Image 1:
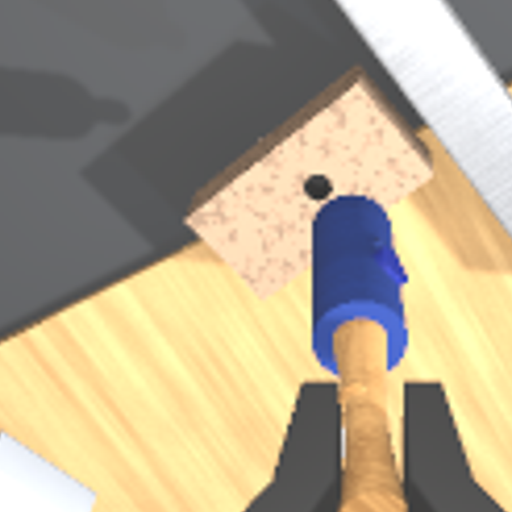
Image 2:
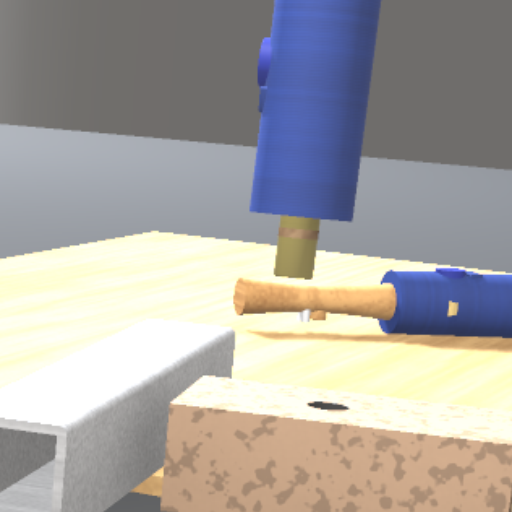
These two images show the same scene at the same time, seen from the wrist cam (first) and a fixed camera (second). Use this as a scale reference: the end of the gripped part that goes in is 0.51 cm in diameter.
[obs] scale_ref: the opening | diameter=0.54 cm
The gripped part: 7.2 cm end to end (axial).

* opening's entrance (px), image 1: (317, 187)
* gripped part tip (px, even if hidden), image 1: (349, 207)
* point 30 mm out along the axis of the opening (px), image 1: (309, 257)
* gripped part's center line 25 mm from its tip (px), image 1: (355, 285)
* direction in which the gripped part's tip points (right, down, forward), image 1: [-0.05, -0.49, 0.87]
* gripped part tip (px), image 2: (292, 277)
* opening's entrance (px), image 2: (328, 406)
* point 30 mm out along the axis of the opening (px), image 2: (354, 172)
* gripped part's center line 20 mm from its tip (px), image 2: (312, 120)
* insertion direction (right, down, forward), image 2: [-0.06, 0.97, 0.24]
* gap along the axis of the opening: 15.9 mm
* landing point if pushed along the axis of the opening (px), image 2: (280, 397)
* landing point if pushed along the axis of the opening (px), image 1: (350, 174)
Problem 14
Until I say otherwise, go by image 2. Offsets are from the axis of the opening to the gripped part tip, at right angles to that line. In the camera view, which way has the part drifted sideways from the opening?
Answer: To the left
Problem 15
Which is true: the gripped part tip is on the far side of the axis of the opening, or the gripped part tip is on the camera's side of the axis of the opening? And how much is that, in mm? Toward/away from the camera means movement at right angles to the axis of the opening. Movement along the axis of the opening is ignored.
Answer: 2.7 mm to the far side
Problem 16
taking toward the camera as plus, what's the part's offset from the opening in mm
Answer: -2.7 mm
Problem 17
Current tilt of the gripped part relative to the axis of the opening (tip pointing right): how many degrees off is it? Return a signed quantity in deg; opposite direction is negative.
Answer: -1
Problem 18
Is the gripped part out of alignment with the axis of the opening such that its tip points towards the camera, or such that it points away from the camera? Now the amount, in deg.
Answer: 5° towards
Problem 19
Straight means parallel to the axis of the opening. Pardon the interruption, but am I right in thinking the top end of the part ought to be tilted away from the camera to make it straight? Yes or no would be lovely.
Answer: No
